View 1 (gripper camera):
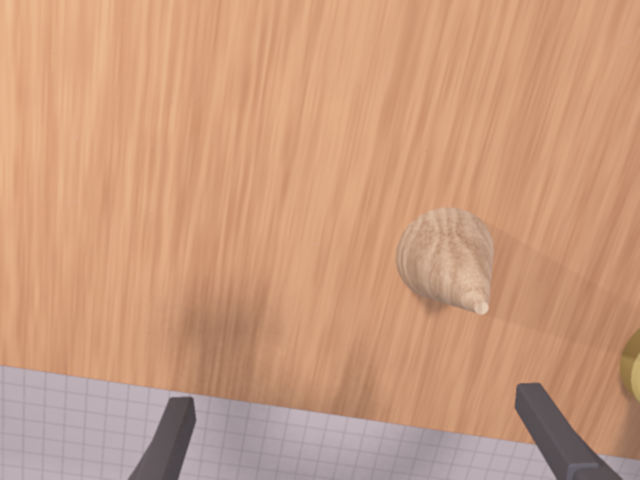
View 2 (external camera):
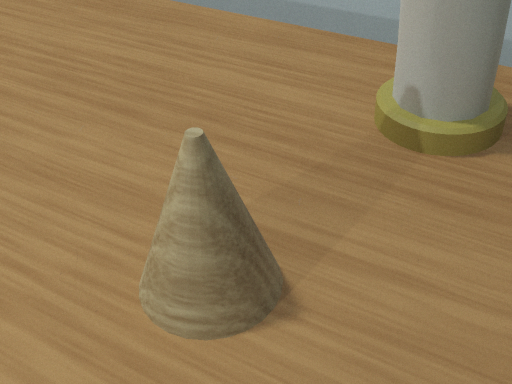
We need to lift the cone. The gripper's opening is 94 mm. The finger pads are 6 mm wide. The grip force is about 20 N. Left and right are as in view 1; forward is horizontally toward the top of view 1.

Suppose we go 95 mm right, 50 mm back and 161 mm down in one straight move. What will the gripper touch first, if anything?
Nothing
